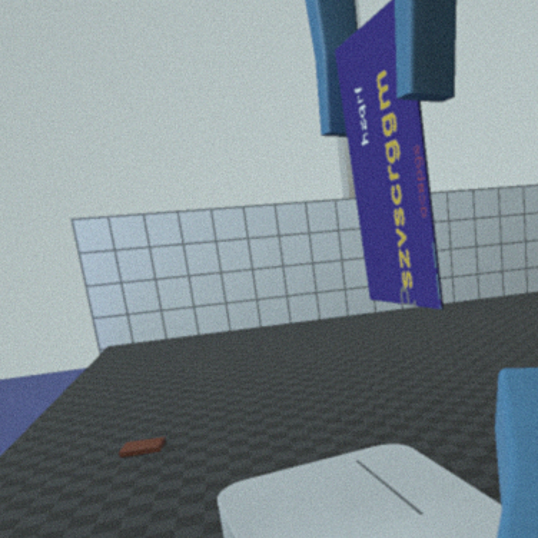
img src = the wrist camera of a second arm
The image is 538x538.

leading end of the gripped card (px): x=402, y=304
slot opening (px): x=385, y=484
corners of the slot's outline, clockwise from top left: x=356, y=461, x=359, y=460, x=422, y=512, x=418, y=513
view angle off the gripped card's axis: 83 degrees
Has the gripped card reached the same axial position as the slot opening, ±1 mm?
no
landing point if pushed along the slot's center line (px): x=417, y=474
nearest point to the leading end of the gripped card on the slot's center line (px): x=368, y=309
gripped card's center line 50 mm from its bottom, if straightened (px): x=388, y=146
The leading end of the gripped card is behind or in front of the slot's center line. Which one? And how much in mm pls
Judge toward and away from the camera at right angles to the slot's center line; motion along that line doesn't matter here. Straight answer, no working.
behind, 6.2 mm
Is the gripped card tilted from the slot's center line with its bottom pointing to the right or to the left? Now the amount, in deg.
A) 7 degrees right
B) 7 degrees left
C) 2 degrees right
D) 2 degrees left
C
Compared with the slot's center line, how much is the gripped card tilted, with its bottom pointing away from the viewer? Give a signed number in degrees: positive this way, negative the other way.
-1
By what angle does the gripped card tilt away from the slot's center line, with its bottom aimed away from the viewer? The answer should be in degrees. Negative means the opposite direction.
-1
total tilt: 2 degrees
